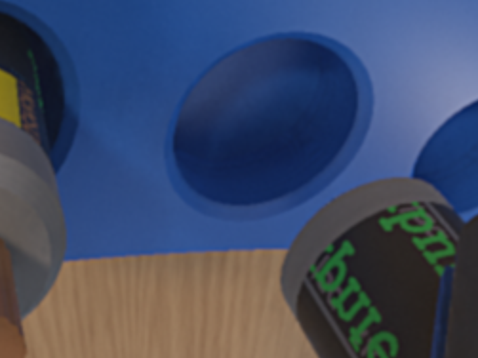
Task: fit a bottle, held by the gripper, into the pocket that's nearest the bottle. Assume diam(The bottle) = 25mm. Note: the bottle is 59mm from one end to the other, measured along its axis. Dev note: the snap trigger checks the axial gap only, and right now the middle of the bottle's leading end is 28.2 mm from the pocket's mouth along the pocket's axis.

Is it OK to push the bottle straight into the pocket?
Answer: Yes. It's lined up and straight, so push it straight in.

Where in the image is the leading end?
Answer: [360, 243]

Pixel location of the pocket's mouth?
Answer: [273, 133]

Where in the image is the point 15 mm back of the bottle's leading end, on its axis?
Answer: [415, 321]

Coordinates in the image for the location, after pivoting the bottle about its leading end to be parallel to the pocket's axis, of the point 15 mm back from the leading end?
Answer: [416, 321]
